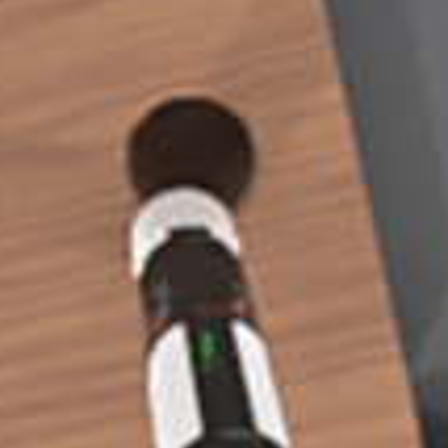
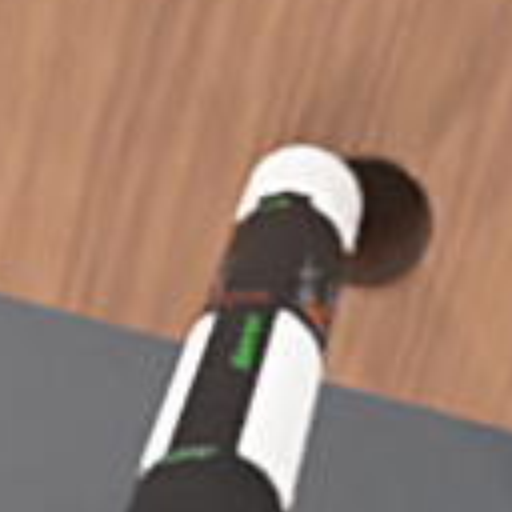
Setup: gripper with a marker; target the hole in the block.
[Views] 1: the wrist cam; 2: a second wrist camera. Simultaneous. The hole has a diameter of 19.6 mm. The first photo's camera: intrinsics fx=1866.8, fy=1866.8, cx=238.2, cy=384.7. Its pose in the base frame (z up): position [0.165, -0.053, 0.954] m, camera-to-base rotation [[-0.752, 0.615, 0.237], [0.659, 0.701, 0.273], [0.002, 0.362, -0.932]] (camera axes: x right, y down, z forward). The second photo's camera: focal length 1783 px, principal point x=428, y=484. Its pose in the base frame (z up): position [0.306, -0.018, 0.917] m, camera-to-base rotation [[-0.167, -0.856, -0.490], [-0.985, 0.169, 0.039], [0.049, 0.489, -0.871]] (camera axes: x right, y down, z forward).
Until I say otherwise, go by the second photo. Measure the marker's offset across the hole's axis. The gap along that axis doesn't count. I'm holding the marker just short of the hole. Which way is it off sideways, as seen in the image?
Left.
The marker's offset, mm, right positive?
-8.1 mm
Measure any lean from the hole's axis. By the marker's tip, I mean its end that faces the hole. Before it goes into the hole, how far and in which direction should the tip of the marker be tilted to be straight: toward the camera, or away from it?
2° away from the camera
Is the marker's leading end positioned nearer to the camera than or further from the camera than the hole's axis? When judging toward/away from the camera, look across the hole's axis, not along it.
Nearer
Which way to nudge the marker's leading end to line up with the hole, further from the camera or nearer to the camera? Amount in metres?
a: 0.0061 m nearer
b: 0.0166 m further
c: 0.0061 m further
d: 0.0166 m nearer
c
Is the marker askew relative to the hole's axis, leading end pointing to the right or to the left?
Right
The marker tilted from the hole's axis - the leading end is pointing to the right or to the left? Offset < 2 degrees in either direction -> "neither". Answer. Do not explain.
Right
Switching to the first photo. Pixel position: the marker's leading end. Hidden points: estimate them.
x=182, y=236
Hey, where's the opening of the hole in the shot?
x=190, y=161
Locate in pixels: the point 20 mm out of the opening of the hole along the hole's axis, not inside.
x=187, y=197
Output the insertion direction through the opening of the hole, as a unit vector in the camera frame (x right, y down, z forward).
[0.00, -0.36, 0.93]
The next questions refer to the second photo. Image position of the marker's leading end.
x=305, y=198
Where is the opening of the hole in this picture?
x=364, y=227
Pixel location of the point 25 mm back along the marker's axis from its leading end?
x=281, y=277
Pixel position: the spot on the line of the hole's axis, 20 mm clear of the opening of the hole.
x=367, y=283
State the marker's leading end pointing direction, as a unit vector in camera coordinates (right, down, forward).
[0.06, -0.52, 0.85]
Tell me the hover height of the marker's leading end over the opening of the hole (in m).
0.0050
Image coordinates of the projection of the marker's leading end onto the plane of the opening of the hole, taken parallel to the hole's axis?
x=305, y=185
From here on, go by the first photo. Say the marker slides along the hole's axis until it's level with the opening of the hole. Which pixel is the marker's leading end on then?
x=183, y=226
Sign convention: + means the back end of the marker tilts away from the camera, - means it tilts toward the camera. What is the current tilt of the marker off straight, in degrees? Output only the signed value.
+4
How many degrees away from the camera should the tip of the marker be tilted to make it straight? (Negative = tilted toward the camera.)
4°
